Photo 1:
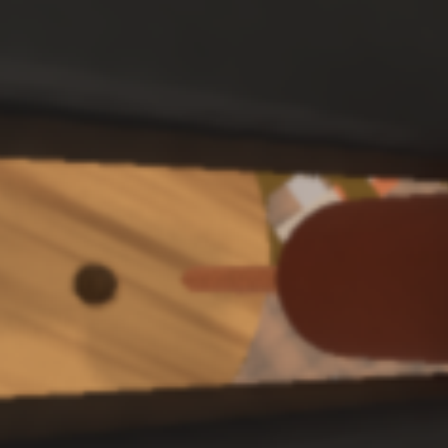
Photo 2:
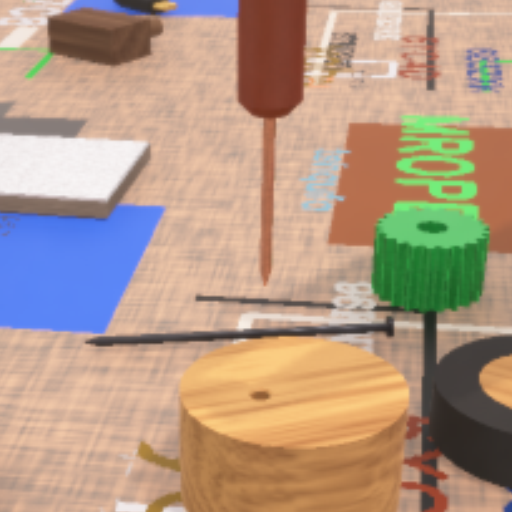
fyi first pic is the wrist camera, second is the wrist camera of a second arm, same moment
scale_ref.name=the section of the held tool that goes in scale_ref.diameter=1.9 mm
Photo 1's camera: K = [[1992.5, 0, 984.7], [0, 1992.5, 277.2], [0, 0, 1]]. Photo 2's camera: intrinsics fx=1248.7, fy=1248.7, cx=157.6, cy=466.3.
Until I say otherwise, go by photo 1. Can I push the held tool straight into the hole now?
Yes. It's lined up and straight, so push it straight in.
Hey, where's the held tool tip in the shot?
(182, 279)
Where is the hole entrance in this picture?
(96, 284)
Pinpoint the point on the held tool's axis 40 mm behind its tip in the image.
(427, 278)
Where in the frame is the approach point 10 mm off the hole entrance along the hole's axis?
(138, 284)
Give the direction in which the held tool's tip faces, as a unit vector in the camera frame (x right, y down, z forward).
[-0.66, 0.00, 0.75]
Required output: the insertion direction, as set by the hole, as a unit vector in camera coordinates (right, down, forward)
[-0.66, 0.00, 0.75]
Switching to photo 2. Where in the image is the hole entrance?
(260, 394)
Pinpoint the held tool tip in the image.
(265, 286)
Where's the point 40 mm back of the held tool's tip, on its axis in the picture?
(271, 28)
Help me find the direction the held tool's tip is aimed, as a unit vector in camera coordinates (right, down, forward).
[0.02, 0.84, 0.54]
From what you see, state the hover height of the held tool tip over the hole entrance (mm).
19.8 mm
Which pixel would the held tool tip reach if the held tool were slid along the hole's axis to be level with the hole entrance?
(262, 394)
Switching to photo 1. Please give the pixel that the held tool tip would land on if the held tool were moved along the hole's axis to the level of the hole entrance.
(94, 280)
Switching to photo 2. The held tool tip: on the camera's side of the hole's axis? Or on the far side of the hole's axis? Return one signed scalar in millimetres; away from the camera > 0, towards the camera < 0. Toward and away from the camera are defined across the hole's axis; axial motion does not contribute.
-0.1
